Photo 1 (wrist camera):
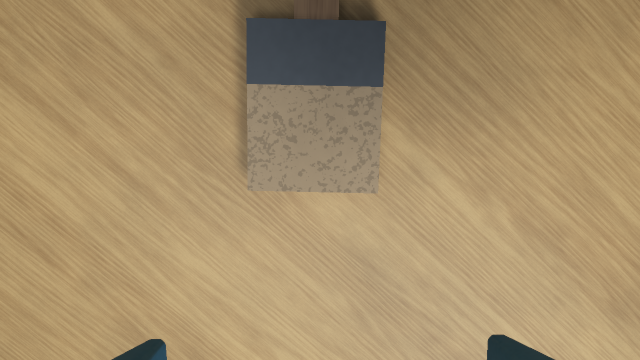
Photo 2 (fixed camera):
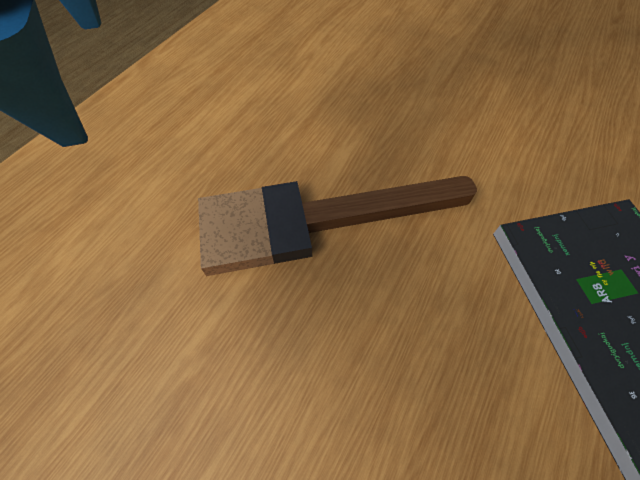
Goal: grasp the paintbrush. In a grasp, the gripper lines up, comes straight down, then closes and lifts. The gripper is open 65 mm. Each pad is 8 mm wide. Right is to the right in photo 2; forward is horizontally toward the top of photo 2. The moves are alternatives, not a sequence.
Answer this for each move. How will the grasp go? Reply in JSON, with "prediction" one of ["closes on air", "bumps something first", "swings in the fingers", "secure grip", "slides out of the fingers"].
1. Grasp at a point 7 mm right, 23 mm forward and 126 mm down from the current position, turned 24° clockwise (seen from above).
{"prediction": "slides out of the fingers"}
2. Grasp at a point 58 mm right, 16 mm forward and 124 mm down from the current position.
{"prediction": "secure grip"}
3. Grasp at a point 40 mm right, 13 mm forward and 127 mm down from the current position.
{"prediction": "secure grip"}
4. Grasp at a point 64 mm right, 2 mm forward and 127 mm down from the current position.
{"prediction": "bumps something first"}
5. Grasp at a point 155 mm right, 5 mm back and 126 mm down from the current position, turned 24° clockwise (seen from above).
{"prediction": "bumps something first"}
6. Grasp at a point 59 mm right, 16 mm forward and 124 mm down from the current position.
{"prediction": "secure grip"}
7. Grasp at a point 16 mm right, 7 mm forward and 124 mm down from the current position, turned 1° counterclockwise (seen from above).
{"prediction": "secure grip"}
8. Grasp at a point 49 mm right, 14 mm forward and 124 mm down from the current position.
{"prediction": "secure grip"}
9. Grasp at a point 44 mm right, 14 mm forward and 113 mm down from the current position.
{"prediction": "closes on air"}
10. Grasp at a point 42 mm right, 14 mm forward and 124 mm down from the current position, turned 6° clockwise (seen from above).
{"prediction": "secure grip"}
